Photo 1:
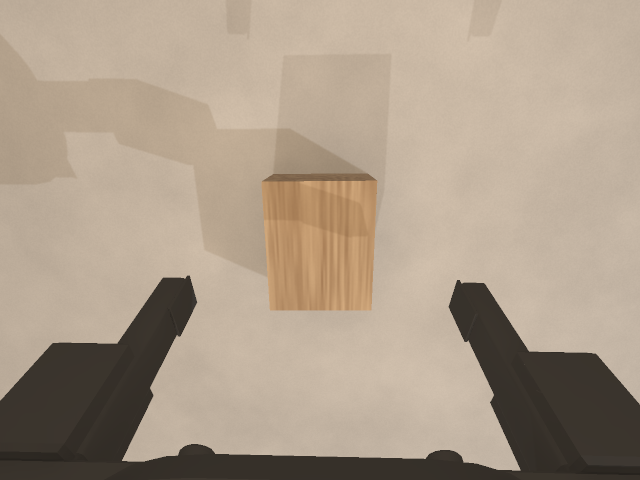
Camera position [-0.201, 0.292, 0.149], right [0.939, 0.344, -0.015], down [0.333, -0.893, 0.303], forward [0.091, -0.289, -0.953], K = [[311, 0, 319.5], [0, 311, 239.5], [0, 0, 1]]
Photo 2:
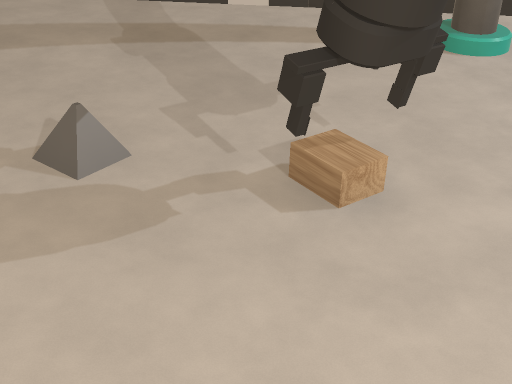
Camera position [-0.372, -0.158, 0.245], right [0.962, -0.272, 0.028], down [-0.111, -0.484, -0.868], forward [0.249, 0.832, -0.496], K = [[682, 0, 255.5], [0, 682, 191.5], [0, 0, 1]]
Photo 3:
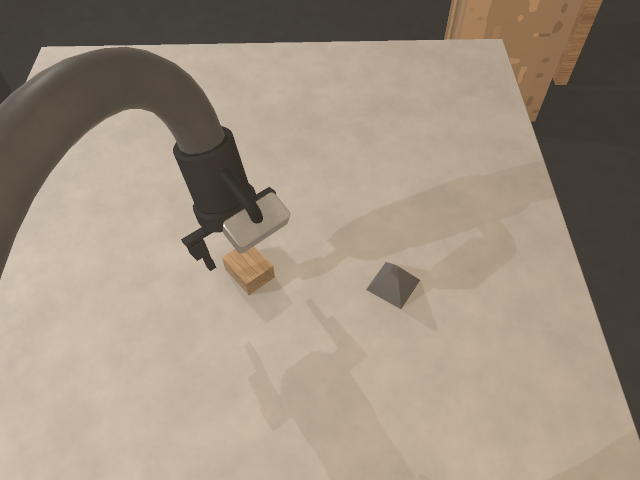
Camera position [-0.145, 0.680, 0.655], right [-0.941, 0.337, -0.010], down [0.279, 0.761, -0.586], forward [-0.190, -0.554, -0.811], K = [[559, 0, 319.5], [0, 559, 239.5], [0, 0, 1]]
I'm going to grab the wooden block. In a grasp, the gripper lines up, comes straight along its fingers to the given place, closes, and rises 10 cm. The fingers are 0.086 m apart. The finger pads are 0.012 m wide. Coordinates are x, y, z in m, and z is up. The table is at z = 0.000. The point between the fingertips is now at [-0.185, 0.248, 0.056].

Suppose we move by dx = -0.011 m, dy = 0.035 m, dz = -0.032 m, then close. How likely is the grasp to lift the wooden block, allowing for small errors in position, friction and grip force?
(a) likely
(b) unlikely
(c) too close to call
c

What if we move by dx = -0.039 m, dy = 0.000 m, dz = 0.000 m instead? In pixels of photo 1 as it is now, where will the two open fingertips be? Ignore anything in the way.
[76, 250] and [343, 255]

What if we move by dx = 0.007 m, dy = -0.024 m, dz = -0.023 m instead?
[219, 316] and [420, 319]

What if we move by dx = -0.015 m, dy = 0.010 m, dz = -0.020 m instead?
[182, 229] and [408, 233]

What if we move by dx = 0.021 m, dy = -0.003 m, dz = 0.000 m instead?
[250, 316] and [502, 320]

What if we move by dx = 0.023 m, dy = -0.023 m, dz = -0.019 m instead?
[252, 332] and [457, 336]

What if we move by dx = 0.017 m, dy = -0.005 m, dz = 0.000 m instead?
[237, 316] and [489, 321]

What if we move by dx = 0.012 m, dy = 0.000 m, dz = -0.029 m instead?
[249, 267] and [452, 271]
